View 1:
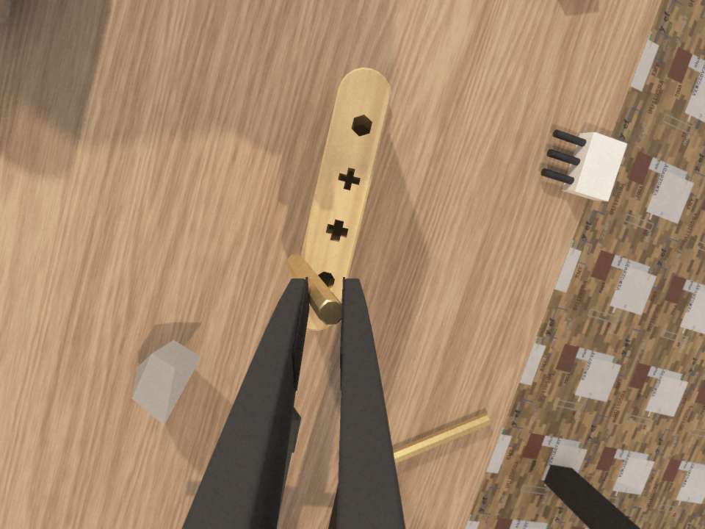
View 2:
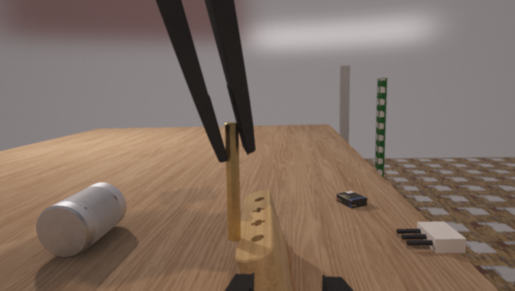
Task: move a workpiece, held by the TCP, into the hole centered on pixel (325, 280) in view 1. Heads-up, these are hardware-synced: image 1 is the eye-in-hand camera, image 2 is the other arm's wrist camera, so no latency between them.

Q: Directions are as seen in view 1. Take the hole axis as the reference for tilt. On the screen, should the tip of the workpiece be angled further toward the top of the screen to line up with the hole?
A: No
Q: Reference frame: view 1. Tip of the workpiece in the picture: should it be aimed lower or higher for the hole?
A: lower
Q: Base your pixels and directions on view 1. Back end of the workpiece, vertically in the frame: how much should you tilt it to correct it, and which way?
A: 4°, up
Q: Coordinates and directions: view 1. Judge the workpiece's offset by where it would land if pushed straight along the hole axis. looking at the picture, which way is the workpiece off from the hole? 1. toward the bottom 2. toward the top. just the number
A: 2
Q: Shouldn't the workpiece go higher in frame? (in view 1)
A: No
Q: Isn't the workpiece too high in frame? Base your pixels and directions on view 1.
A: Yes
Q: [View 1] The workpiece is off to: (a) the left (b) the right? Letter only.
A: a
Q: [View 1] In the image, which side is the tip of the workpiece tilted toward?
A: Left
